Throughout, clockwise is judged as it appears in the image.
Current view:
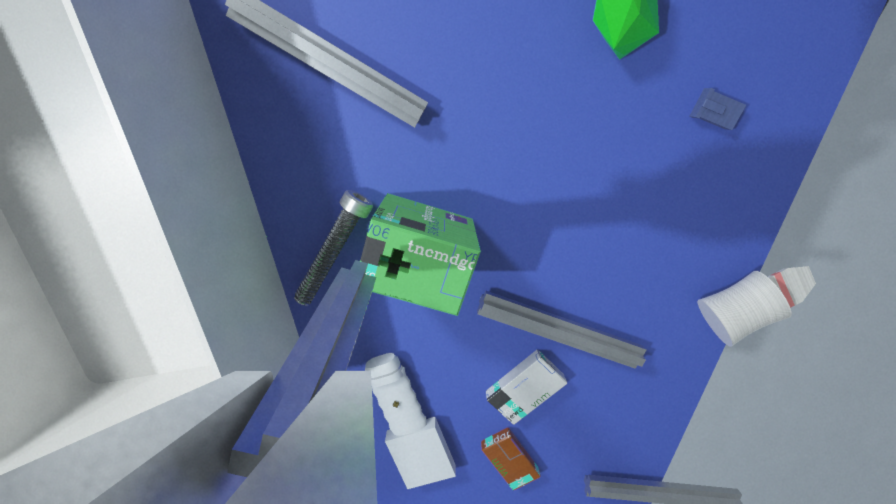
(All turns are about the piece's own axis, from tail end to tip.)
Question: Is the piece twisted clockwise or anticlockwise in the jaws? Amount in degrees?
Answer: 17° clockwise

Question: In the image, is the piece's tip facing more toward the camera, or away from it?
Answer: away
